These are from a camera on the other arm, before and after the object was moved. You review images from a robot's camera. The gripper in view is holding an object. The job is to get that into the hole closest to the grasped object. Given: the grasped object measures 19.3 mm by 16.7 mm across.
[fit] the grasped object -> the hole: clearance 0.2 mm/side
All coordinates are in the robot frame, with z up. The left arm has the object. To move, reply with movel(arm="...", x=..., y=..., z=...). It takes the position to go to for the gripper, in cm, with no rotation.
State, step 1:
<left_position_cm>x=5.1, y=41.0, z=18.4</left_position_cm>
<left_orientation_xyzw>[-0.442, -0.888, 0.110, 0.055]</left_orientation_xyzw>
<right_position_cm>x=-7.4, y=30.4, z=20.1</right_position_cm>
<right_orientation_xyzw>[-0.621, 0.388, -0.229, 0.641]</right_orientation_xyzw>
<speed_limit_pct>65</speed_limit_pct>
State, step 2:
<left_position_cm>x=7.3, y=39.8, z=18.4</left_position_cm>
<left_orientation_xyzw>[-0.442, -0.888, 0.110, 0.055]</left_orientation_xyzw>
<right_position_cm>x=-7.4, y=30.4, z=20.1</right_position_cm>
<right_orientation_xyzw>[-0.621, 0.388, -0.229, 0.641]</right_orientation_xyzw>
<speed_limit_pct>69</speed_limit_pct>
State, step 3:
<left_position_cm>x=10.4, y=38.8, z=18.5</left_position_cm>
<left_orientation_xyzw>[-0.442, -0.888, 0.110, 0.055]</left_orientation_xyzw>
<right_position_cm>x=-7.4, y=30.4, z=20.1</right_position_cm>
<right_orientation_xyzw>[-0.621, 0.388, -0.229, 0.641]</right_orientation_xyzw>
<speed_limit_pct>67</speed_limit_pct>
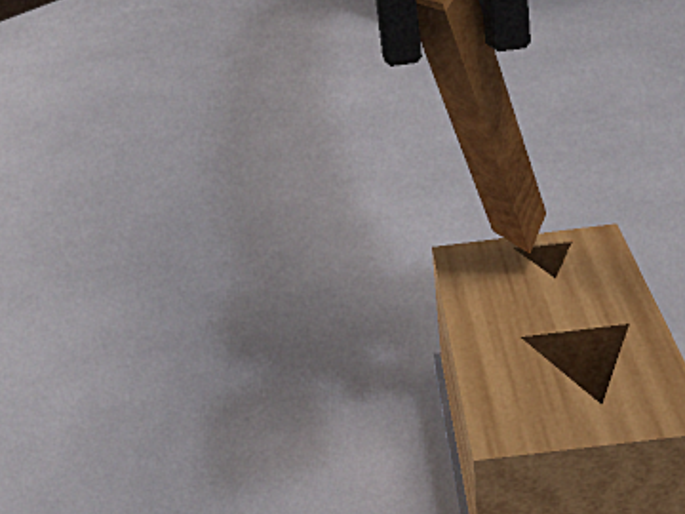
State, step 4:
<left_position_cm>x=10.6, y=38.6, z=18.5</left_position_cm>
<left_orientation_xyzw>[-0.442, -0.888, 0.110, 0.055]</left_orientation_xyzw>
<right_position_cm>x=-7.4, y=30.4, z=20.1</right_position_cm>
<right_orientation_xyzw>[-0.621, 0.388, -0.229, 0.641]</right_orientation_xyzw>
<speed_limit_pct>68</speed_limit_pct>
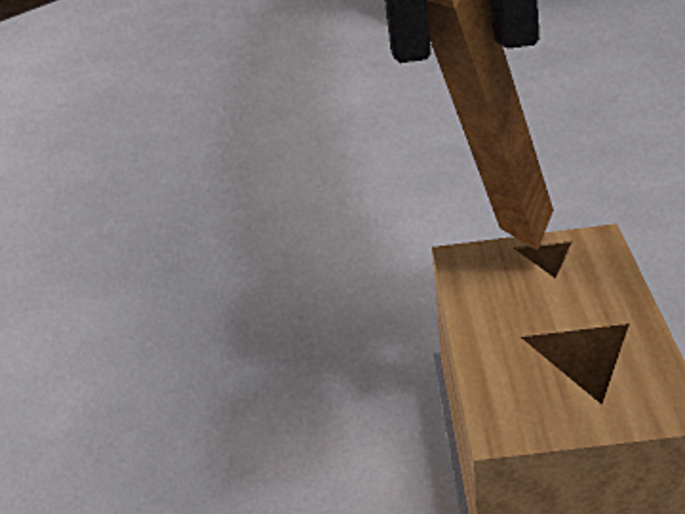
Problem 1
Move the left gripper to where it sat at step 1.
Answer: movel(arm="left", x=5.1, y=41.0, z=18.4)
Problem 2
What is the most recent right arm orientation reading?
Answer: [-0.621, 0.388, -0.229, 0.641]
